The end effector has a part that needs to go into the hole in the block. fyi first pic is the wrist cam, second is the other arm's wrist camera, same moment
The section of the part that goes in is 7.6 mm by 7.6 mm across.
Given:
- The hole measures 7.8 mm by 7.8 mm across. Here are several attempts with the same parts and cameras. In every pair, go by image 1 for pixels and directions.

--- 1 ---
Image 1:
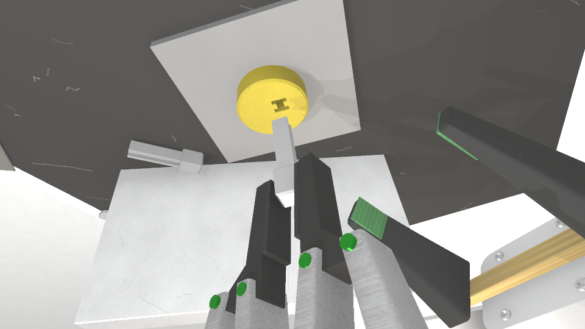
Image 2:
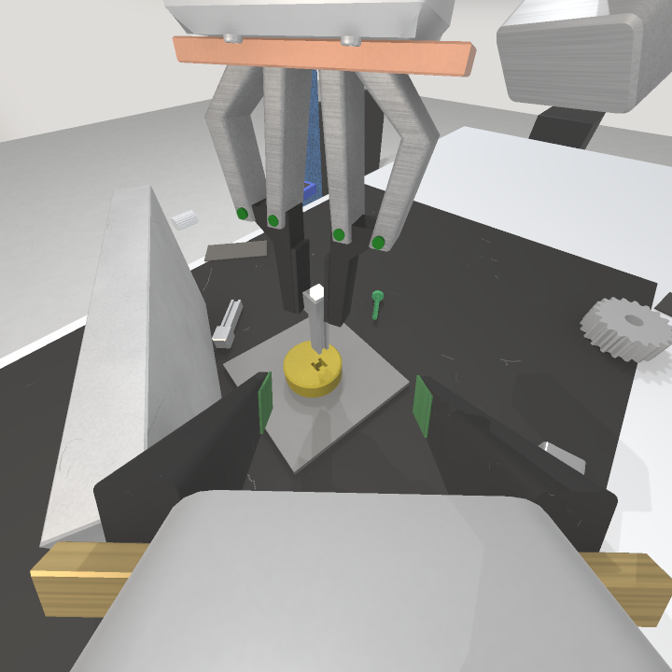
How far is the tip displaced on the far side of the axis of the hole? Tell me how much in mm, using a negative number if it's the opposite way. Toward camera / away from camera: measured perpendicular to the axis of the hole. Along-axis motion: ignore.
-1.8
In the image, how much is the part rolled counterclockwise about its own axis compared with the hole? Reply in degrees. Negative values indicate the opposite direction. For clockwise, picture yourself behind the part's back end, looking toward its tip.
+2
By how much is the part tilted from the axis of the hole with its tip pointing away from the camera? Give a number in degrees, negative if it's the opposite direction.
0
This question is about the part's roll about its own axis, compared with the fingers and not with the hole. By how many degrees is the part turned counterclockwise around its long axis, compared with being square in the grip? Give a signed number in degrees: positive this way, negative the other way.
-26
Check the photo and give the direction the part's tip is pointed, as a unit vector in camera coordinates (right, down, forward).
[-0.12, -0.76, 0.63]

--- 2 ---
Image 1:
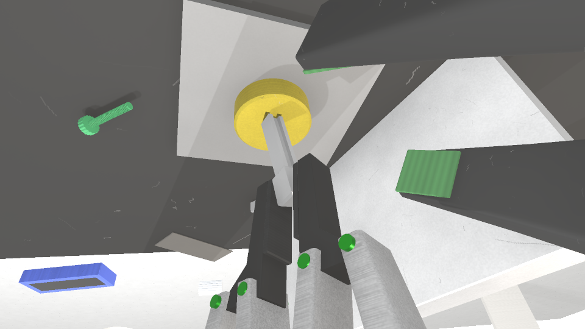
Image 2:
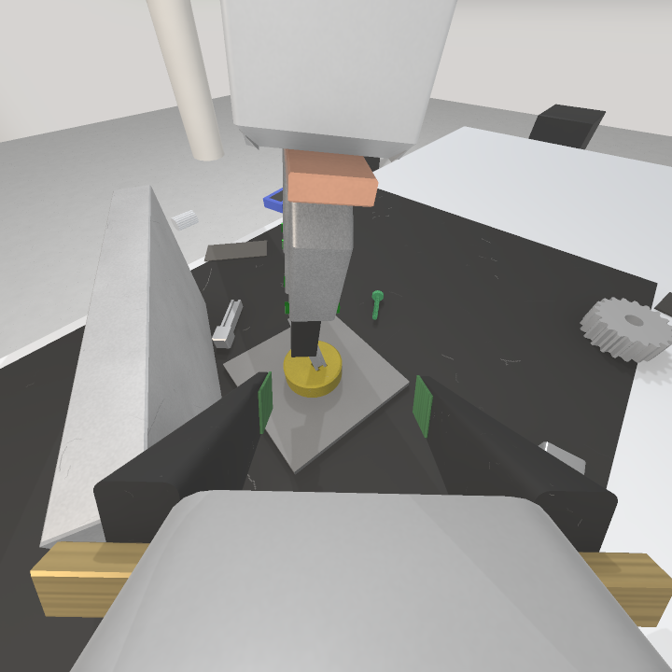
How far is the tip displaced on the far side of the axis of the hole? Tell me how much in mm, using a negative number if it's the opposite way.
0.0
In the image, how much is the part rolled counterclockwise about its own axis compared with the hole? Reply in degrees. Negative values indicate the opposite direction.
-15
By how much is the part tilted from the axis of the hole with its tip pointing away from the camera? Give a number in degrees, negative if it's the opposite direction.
-6
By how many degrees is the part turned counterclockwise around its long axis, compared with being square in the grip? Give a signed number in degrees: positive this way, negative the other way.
+15
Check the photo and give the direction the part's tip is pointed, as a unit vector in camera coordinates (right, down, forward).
[-0.26, -0.81, 0.53]

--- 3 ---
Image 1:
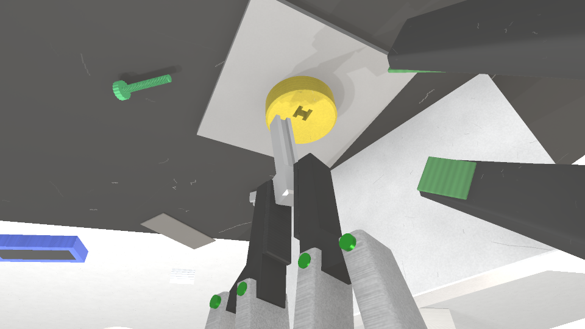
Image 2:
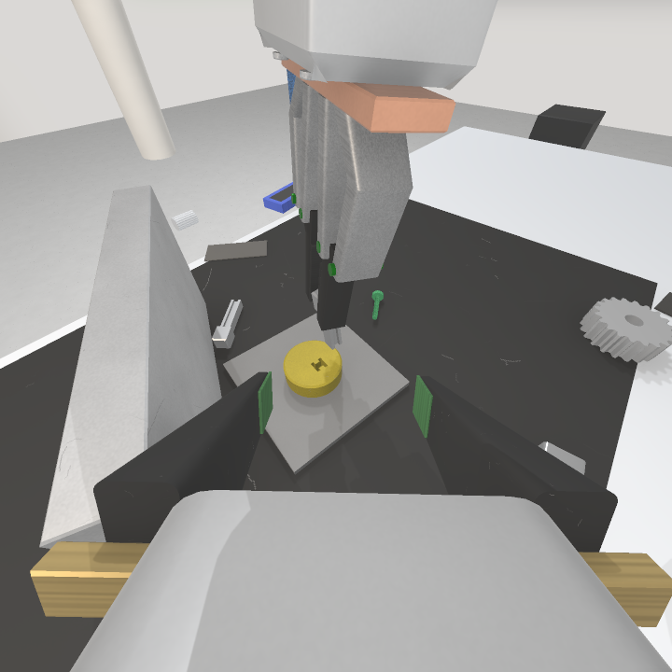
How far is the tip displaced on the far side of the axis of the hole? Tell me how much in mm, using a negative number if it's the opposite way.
-5.5
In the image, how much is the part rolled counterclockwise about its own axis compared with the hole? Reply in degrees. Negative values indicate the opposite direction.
0
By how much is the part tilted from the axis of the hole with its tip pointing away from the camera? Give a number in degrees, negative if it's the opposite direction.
-3
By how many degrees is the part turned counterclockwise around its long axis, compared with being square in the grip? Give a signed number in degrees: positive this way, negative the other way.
+19
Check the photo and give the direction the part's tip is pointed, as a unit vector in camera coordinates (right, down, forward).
[-0.14, -0.79, 0.60]

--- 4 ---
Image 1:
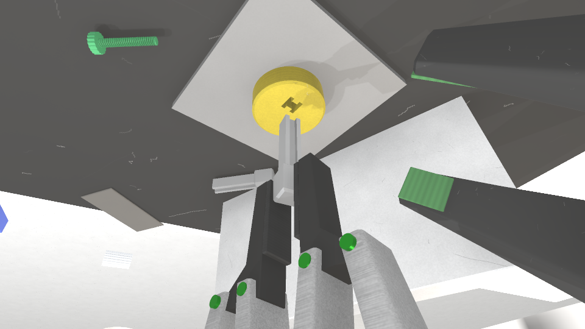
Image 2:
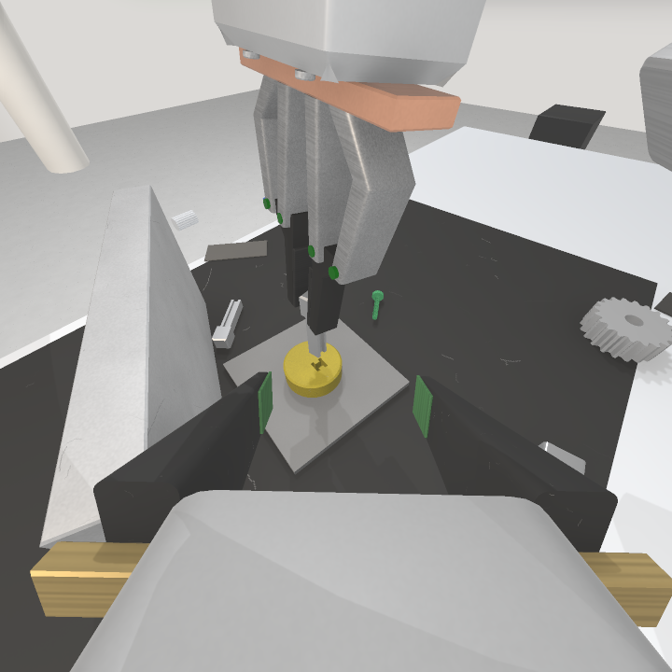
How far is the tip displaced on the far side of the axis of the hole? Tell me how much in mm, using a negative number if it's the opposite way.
+0.6
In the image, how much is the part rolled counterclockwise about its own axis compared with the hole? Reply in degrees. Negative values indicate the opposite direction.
+15
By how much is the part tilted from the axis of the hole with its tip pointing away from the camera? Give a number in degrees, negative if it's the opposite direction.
0
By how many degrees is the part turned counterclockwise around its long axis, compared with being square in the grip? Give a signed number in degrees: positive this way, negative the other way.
+22
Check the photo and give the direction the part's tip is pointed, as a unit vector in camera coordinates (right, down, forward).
[-0.01, -0.78, 0.62]
